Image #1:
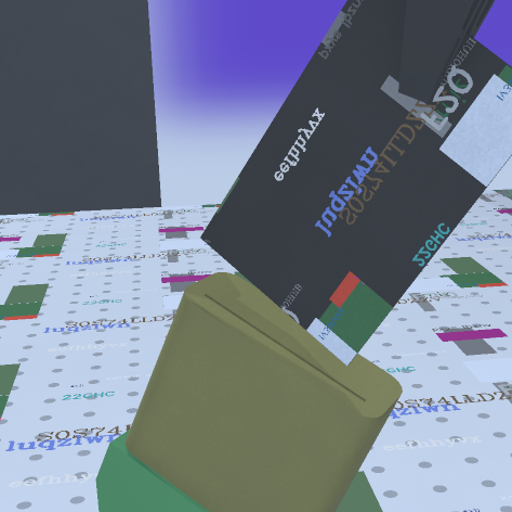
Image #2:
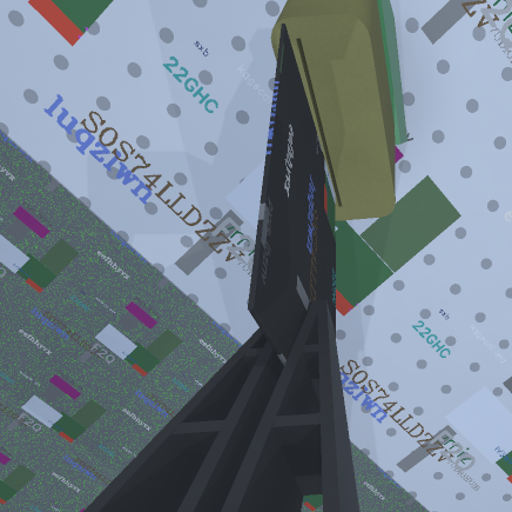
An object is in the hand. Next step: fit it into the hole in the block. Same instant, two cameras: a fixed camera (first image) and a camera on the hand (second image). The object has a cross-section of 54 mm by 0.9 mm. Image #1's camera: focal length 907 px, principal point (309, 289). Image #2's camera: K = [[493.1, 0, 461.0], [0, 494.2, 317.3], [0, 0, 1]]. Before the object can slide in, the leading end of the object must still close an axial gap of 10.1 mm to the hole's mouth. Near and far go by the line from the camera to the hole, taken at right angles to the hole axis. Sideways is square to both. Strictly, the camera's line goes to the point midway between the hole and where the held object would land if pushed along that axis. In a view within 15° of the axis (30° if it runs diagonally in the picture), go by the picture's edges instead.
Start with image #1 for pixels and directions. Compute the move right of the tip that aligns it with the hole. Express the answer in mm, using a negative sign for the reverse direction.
+7.8

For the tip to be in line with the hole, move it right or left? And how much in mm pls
right, 7.8 mm

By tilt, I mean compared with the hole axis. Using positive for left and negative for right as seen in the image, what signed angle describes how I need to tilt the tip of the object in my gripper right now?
-9°

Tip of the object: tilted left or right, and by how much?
Left by 9°

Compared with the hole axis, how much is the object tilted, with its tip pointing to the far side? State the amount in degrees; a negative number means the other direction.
0

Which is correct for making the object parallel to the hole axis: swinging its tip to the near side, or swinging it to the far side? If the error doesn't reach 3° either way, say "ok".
ok

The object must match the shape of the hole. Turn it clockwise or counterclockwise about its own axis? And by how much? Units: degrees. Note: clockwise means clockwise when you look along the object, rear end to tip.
0°

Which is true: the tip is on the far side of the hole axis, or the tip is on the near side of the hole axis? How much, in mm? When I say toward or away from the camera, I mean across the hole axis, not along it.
far side, 2.6 mm

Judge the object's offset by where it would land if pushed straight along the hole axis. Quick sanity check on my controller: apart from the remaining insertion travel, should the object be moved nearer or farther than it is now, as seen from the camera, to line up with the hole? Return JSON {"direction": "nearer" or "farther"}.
{"direction": "nearer"}
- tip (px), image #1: (272, 300)
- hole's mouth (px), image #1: (283, 346)
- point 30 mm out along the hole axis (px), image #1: (325, 255)
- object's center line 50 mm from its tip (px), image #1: (374, 153)
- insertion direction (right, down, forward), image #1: [-0.38, 0.81, 0.45]
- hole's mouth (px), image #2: (322, 133)
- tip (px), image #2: (312, 122)
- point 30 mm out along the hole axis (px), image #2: (311, 185)
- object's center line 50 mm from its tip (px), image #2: (307, 251)
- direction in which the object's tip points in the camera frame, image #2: [-0.15, -0.82, 0.56]
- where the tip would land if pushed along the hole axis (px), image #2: (316, 107)
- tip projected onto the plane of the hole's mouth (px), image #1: (259, 330)

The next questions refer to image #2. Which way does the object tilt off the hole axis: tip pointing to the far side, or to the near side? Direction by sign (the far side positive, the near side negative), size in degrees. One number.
-7

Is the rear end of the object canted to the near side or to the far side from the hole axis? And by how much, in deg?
far side, 7°
